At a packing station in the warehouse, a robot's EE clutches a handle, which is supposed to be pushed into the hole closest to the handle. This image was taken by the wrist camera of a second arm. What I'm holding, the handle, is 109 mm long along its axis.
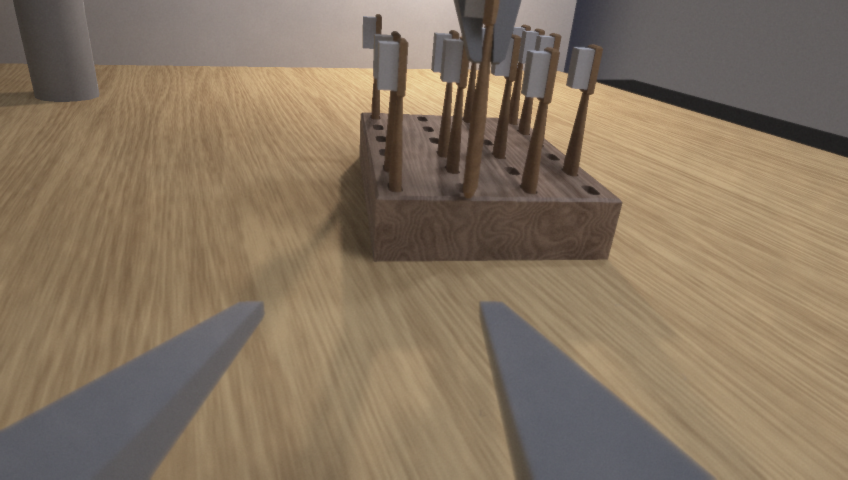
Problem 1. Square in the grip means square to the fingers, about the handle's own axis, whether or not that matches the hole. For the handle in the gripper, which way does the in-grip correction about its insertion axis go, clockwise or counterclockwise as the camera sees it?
counterclockwise
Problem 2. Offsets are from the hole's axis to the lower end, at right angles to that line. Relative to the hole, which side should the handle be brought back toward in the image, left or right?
Left
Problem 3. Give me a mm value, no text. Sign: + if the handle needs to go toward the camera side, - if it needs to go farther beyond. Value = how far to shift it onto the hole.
-10.5
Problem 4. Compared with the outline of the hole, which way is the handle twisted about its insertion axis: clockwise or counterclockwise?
It's twisted clockwise.
